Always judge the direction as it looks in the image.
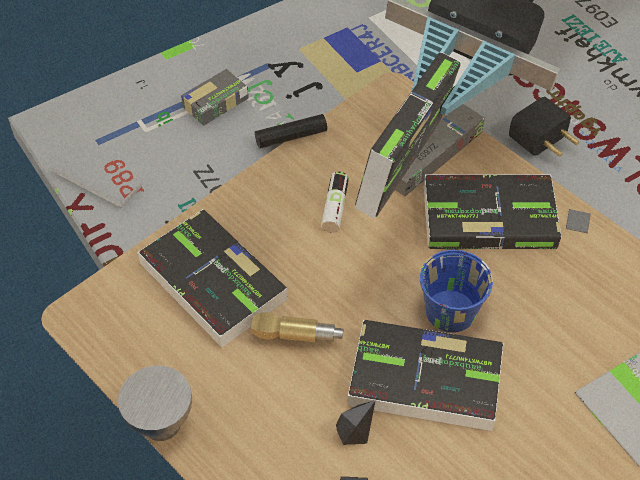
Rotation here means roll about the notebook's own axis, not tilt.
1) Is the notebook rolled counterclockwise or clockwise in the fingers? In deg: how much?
Clockwise, 4°
